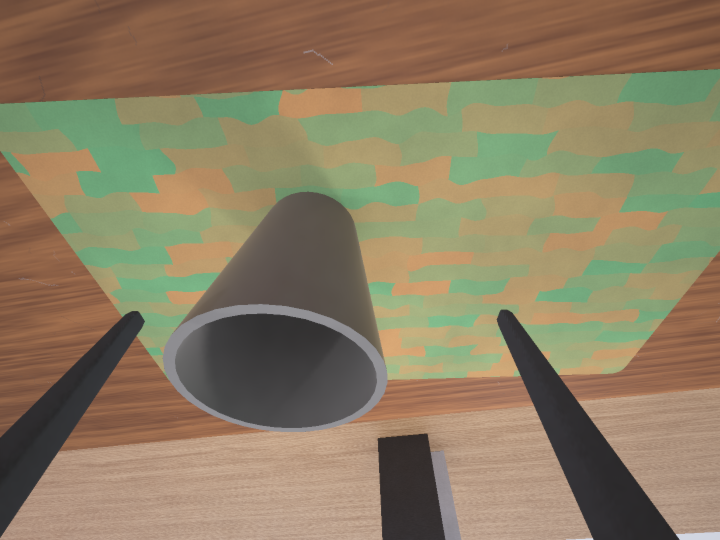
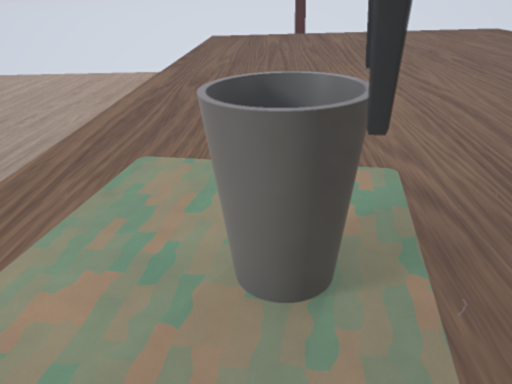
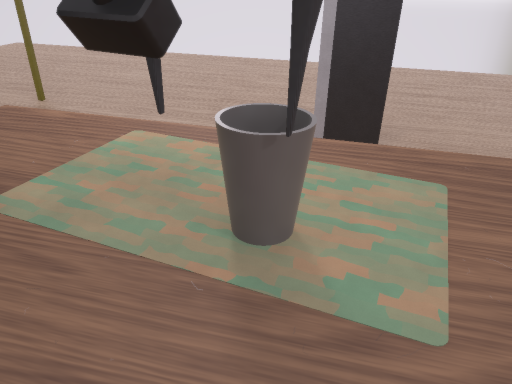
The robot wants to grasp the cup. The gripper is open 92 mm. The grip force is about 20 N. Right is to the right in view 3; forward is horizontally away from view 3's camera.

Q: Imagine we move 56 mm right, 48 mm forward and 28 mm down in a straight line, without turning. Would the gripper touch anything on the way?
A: No.
